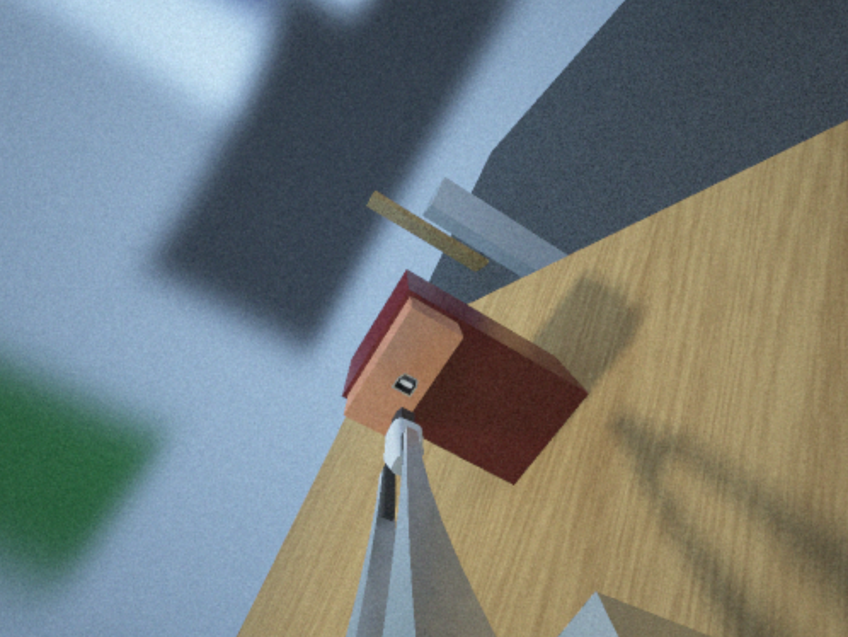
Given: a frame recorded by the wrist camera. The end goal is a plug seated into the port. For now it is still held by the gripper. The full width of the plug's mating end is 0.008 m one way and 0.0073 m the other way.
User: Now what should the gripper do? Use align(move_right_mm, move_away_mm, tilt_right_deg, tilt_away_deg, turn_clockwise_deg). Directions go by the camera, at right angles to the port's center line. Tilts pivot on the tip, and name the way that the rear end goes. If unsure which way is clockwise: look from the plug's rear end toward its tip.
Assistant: align(1.3, -2.0, 1, 3, 5)
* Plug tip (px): [404, 416]
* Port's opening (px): [406, 384]
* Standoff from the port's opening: 23.0 mm
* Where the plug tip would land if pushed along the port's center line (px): [403, 388]
